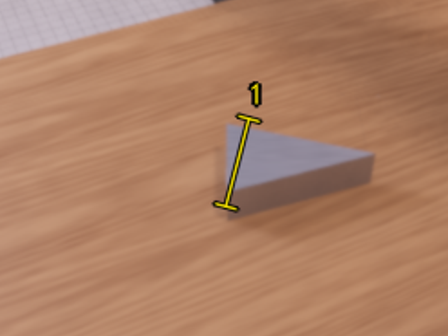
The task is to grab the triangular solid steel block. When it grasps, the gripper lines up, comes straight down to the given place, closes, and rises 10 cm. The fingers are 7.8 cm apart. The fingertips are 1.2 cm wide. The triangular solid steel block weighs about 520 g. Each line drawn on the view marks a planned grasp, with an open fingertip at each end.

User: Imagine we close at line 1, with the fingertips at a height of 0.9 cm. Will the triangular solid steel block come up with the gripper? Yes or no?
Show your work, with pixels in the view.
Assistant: Open fingertips: (225, 206) and (248, 118)
Way in: a finger hits the triangular solid steel block at (235, 189).
Answer: No
